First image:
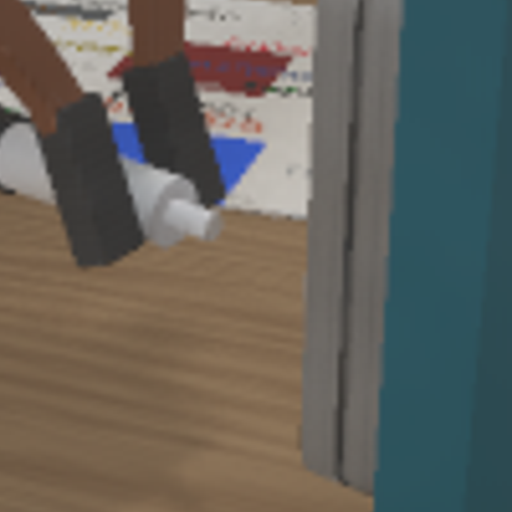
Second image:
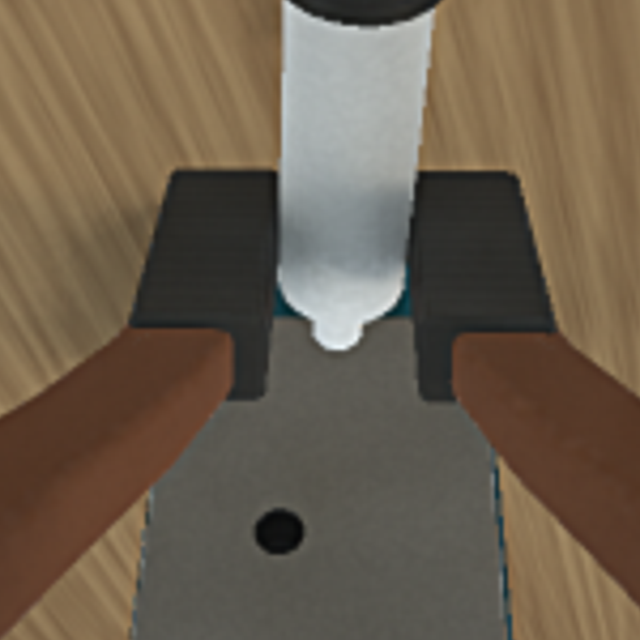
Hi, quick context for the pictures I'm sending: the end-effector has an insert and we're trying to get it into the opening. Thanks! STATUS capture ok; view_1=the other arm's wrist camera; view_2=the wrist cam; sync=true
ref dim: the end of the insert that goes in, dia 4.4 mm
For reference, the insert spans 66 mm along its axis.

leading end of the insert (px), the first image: (213, 227)
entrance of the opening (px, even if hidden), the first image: (358, 282)
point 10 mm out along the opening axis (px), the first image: (298, 262)
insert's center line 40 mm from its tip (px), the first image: (22, 157)
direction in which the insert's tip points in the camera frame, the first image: [0.81, 0.31, -0.51]
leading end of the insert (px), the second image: (337, 330)
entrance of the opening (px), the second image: (279, 531)
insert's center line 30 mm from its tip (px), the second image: (353, 84)
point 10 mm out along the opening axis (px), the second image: (277, 476)
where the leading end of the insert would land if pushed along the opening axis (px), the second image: (335, 508)
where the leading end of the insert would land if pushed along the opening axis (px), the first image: (379, 284)

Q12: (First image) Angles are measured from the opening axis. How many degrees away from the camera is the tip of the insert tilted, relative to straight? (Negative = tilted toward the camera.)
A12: -1.9°

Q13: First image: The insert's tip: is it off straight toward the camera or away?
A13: Toward, by 1.9°.

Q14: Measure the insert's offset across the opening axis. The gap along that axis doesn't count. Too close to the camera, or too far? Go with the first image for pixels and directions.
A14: Too far.

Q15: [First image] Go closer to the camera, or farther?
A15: Closer.

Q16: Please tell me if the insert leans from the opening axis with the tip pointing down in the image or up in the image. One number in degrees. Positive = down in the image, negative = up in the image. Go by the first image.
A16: +1.1

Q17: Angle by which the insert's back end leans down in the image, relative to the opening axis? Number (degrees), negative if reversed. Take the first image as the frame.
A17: -1.1
